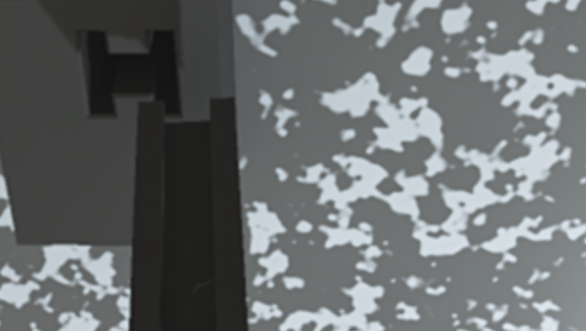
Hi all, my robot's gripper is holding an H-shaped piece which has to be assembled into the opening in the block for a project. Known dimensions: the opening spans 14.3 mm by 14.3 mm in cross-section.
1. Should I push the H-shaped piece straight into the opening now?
No. Swing the H-shaped piece's rear end 6 degrees left, pivoting on its tip. Move the H-shaped piece 10.6 mm left and 2.4 mm to the near side. Then guide it straight in.
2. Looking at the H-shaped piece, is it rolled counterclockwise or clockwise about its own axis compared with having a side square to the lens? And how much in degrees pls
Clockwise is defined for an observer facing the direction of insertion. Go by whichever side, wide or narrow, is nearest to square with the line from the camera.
counterclockwise, 2 degrees
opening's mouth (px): (129, 75)
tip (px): (188, 140)
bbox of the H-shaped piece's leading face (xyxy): [138, 97, 236, 181]
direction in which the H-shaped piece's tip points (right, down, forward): [0.00, -0.70, 0.72]
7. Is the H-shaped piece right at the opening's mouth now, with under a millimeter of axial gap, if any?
no
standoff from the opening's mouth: 10.1 mm
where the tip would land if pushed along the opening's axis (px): (195, 104)
